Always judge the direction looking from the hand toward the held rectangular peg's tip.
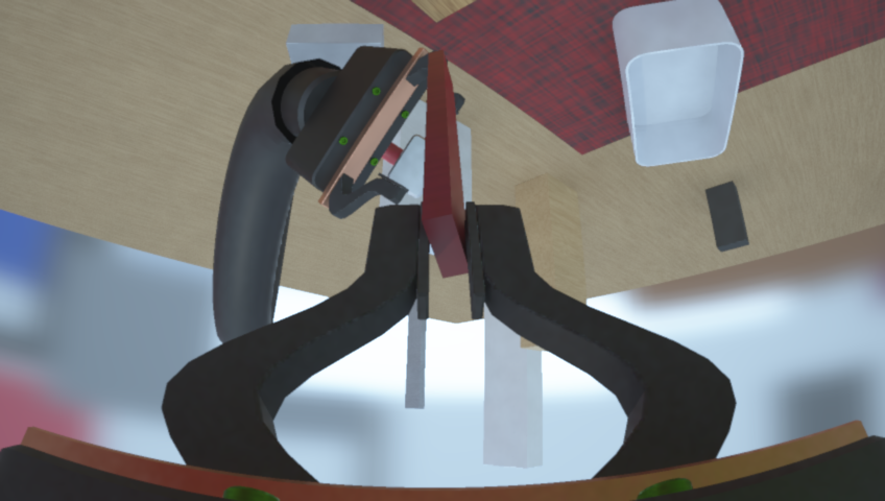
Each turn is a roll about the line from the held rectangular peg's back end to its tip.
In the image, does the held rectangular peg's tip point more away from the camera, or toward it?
Away

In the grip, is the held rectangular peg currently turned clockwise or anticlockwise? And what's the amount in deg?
15 deg anticlockwise

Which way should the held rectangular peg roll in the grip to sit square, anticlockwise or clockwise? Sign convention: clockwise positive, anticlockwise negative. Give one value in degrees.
15
